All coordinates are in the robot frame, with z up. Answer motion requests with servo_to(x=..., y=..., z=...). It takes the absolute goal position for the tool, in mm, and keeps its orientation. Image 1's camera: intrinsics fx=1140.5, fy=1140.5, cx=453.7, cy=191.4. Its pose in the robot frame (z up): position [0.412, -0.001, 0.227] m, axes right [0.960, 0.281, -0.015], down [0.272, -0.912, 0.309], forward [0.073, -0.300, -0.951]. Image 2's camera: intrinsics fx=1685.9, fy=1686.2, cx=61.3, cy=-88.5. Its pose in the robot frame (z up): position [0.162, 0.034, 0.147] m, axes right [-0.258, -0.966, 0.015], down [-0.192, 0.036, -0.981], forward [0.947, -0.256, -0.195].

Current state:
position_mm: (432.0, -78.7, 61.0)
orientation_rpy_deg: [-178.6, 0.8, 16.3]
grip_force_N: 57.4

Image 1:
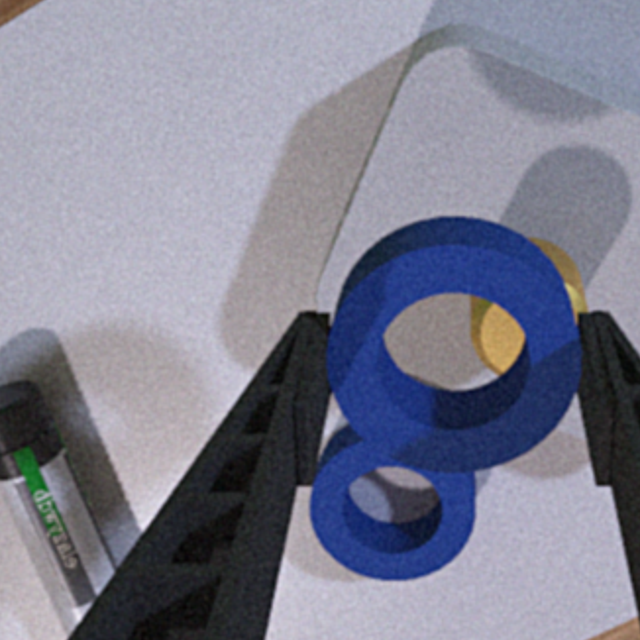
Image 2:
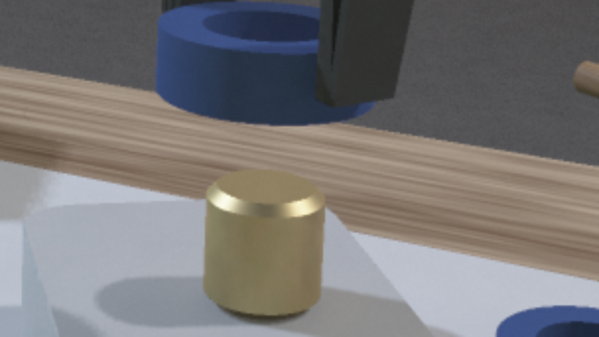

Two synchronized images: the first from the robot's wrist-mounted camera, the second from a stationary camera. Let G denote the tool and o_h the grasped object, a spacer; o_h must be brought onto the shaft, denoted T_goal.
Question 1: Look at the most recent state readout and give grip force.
57.4 N
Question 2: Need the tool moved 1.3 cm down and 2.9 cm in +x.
servo_to(x=461.0, y=-78.7, z=48.0)
